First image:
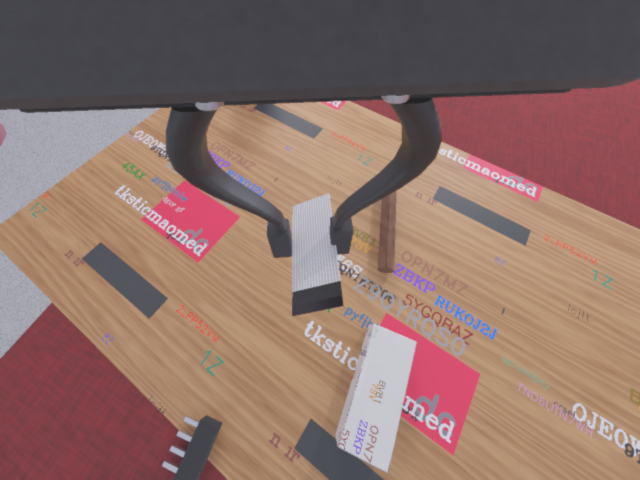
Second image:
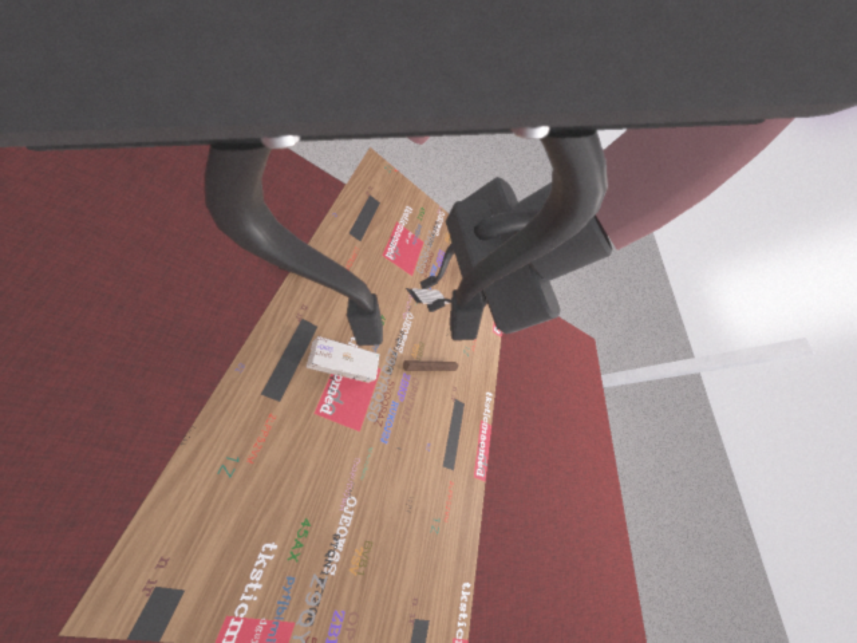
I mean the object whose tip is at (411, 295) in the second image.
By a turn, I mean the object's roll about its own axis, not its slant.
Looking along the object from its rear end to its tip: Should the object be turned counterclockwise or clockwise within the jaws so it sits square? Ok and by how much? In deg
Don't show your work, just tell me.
counterclockwise, 23.5 degrees

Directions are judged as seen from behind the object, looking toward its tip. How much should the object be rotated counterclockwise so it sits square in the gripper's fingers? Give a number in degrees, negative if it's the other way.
23.5

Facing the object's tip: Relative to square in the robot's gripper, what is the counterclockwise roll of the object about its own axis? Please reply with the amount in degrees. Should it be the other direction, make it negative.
23.5
